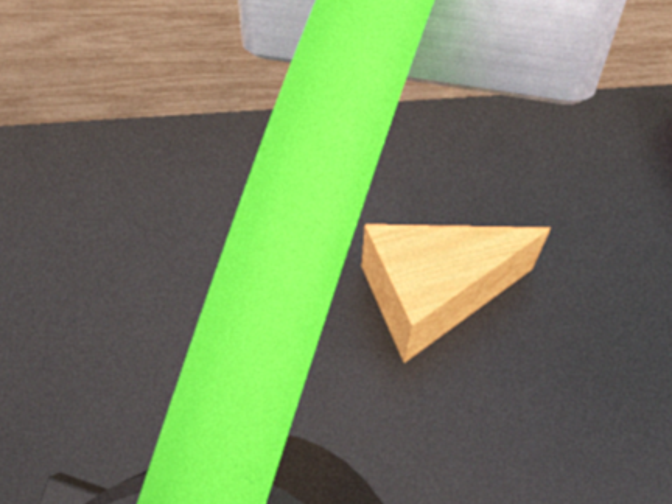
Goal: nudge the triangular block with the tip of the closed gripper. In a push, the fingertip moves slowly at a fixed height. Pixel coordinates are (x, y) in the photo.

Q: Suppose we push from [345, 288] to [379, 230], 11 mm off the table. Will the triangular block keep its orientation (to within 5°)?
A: No.

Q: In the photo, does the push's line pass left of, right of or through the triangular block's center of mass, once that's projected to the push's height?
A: Left of it

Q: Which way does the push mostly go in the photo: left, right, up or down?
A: up
